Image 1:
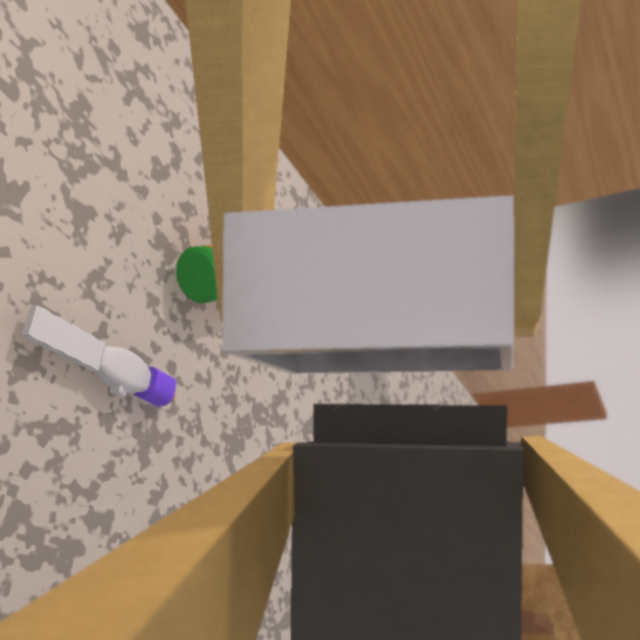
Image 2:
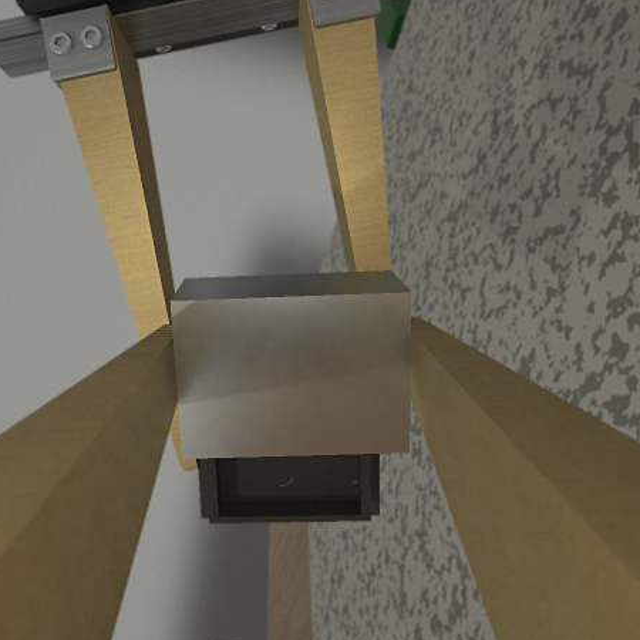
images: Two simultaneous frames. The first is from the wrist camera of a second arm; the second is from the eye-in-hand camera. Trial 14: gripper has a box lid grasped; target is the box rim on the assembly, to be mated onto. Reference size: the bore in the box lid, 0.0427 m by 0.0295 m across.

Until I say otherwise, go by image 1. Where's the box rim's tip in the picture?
[416, 405]
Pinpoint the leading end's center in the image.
[382, 362]
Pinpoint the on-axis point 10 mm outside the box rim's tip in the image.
[417, 363]
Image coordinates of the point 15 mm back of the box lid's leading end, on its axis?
[382, 281]
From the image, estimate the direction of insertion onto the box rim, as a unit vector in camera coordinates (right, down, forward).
[-0.01, 1.00, 0.00]
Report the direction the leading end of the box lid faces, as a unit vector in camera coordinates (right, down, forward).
[0.00, 1.00, -0.03]
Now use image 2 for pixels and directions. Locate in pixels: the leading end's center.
[289, 345]
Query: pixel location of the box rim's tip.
[287, 471]
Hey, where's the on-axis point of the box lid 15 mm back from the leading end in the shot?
[291, 365]
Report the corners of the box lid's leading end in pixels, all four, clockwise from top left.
[184, 277], [391, 270], [390, 409], [194, 415]
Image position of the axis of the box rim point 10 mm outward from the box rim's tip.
[288, 489]
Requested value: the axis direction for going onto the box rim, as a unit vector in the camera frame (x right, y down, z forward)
[0.05, -0.21, 0.98]
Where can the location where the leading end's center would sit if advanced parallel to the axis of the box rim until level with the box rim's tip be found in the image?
[289, 337]
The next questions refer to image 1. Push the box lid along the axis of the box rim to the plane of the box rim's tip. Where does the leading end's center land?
[382, 401]
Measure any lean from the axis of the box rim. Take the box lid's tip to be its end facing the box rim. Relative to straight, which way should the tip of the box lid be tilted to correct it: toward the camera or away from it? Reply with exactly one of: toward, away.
away
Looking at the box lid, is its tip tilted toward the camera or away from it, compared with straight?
toward
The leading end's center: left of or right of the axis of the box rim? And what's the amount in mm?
7.2 mm left
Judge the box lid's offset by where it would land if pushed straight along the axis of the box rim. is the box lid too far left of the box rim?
yes
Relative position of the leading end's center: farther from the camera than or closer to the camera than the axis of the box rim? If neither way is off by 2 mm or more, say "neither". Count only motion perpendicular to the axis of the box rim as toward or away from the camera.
Closer
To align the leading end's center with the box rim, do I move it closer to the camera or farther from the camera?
Farther
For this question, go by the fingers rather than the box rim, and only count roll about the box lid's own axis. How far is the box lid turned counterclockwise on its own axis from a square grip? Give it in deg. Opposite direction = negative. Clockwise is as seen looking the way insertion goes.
0
